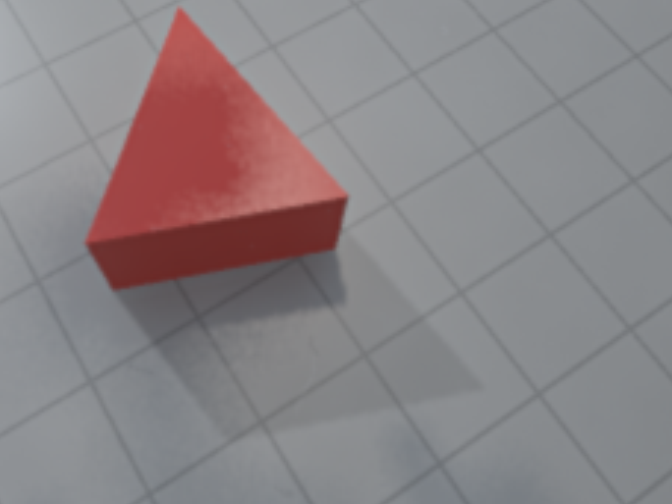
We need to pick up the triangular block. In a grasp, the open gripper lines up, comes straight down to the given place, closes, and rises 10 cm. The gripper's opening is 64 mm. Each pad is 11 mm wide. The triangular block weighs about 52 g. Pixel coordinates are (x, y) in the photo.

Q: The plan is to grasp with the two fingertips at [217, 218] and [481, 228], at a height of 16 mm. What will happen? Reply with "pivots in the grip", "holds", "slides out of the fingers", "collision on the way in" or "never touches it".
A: collision on the way in
